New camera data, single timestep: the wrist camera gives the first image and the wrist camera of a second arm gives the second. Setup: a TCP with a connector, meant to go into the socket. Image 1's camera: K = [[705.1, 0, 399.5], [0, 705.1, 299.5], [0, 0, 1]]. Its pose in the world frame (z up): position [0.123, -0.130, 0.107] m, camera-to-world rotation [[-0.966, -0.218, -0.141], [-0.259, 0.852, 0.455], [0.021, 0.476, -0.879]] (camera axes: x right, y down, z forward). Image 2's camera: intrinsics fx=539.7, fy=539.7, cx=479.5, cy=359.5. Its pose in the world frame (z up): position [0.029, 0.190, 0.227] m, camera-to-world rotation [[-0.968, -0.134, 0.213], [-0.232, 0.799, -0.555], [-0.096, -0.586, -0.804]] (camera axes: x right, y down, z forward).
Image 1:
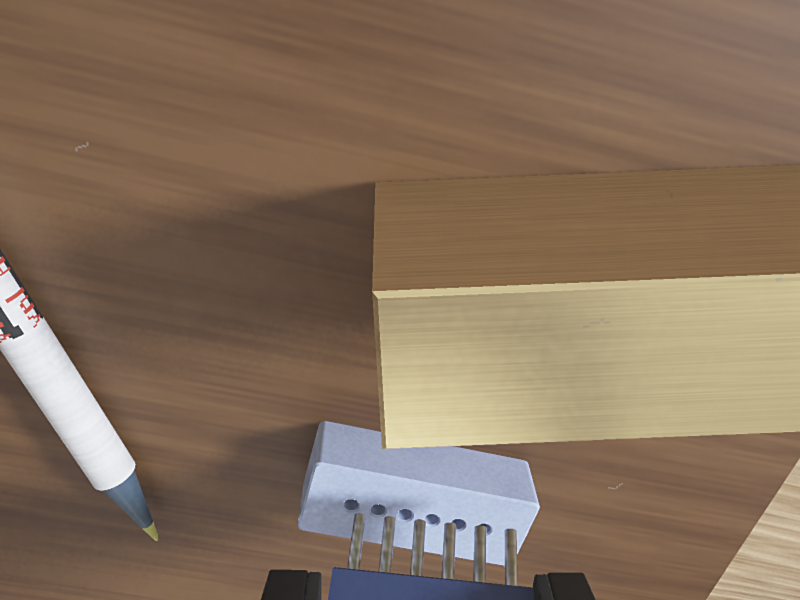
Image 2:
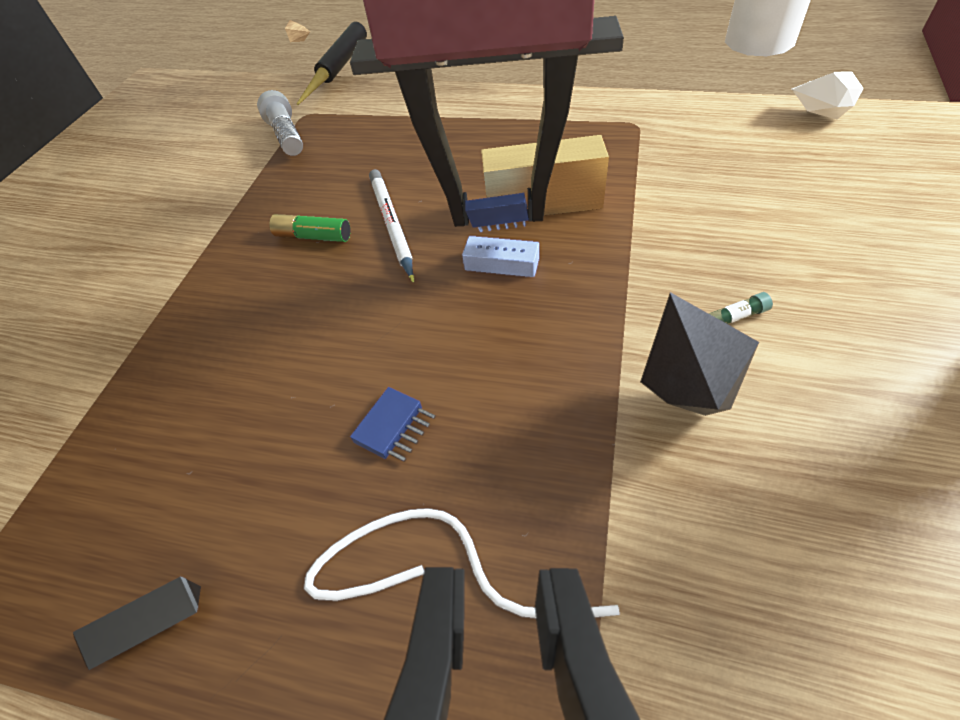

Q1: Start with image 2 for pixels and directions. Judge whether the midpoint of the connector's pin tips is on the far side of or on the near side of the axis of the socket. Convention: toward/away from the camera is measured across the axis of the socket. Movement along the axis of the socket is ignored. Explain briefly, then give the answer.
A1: Image 2: leading end at (502, 227), socket at (500, 248)
Image 1: leading end at (435, 523), socket at (418, 518)
Let g be the gap along the axis, d the offset away from image 2's camera, and s the offset to the right in image 2
s ≈ 2.4 mm
In image 2 it looks 11.6 mm out along the axis: 0.74 g + 0.67 d = 11.6
In image 1 it looks 0.9 mm out along the axis: 0.72 g - 0.7 d + 0.03 s = 0.9
Solving: g = 8.7 mm, d = 7.7 mm
So: far side

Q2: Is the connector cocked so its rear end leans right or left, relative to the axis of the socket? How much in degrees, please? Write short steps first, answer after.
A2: Leading end at (502, 227)
20 mm back along its center line: (497, 210)
If it were straight, that would be at (500, 198)
The difference has a component of 4.1 px left
At about 1.85 px/mm, that's 4.1 / 1.85 = 2.2 mm
Its rear end leans asin(2.2 / 20) = 6° that way, so its leading end points right
So: 6° left

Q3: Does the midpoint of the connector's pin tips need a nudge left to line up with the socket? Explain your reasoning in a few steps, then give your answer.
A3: Leading end at (502, 227), socket at (500, 248)
Gap along the axis ≈ 8.7 mm
Pushed straight in, it lands at (503, 239)
Its miss has a component of 4.1 px right
Scale that way ≈ 1.72 px/mm
Offset = 4.1 / 1.72 = 2.4 mm
So: yes

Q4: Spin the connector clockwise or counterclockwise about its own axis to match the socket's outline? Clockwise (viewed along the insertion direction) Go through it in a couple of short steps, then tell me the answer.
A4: Across its leading end, its midline runs from (480, 230) to (526, 224)
Matched to the socket, that would run from (480, 225) to (525, 229)
So it's rolled about 13° counterclockwise
So: clockwise

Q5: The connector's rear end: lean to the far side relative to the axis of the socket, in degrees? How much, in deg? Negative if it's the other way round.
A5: -22

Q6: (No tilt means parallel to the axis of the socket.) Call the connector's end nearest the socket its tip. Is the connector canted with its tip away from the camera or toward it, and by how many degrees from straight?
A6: Tip away from the camera, 22°
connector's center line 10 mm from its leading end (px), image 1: (431, 583)
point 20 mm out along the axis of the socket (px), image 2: (498, 221)
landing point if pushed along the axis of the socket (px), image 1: (432, 486)
